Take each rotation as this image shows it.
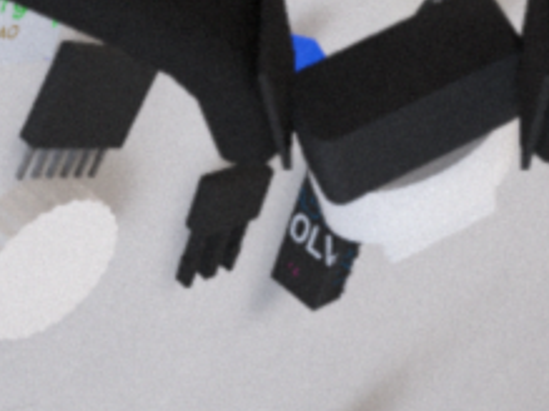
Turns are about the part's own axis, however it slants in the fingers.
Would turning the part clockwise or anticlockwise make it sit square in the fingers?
clockwise
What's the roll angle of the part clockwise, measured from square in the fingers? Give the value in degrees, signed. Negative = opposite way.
-27
